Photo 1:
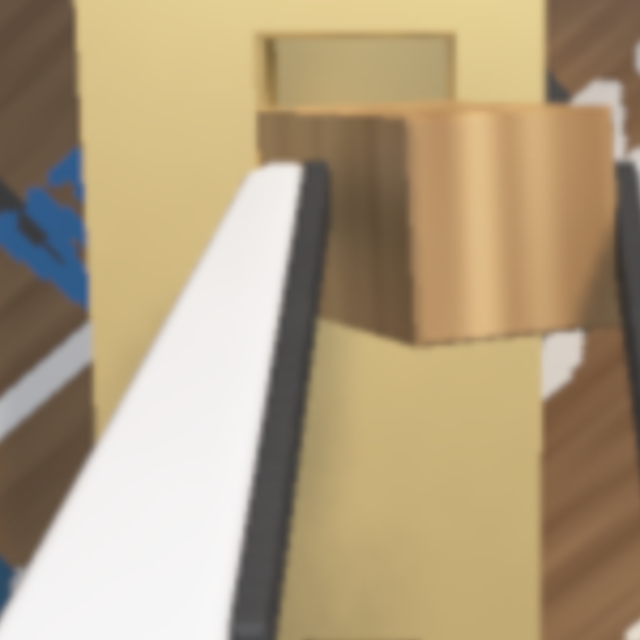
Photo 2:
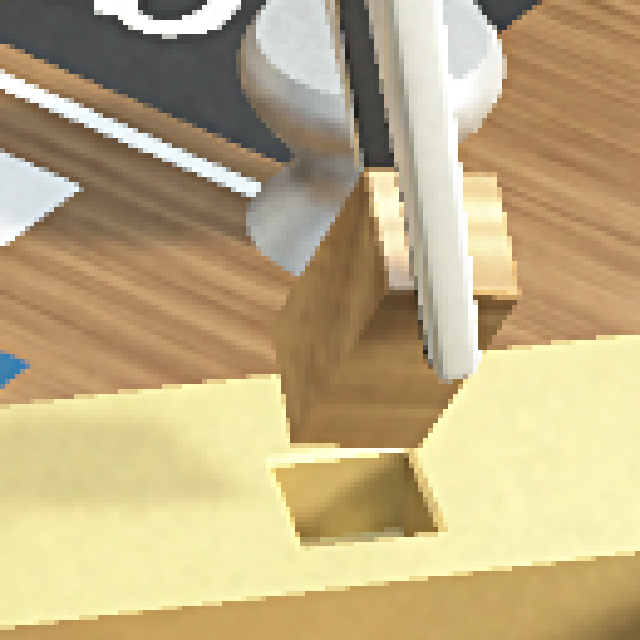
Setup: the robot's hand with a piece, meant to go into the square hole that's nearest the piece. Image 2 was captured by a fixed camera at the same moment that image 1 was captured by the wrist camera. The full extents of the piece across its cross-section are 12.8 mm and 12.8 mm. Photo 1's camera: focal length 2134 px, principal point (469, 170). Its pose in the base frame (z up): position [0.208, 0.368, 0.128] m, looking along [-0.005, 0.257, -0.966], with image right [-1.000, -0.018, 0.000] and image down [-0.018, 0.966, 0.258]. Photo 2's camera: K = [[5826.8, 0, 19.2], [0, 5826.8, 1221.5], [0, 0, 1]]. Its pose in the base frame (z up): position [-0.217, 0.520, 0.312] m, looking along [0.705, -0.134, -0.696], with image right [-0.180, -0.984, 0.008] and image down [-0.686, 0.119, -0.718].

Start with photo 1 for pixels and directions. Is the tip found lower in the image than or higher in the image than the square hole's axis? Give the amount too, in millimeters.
2 mm lower
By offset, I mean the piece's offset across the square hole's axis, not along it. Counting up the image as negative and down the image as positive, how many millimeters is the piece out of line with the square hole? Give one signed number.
+2 mm
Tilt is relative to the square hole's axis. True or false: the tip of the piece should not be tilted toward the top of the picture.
False
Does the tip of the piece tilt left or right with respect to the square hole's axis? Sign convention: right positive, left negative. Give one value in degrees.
-24
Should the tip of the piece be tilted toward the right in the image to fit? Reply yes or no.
yes
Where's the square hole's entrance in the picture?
(356, 130)
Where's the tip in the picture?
(347, 199)
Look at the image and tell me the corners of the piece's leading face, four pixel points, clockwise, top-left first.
(253, 109), (430, 100), (438, 284), (262, 301)
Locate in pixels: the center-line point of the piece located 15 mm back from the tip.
(433, 212)
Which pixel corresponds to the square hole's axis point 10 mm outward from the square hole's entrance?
(348, 164)
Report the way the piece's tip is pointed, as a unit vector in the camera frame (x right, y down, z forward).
[-0.40, -0.04, 0.91]
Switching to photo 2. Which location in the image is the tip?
(343, 389)
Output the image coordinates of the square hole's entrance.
(355, 494)
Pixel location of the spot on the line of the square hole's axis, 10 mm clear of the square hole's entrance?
(360, 408)
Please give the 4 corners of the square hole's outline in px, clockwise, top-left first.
(271, 460), (405, 445), (440, 528), (303, 544)
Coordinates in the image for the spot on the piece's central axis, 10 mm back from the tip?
(378, 333)
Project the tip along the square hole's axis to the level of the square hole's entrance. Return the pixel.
(337, 496)
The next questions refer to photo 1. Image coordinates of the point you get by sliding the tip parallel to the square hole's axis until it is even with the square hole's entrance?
(357, 153)
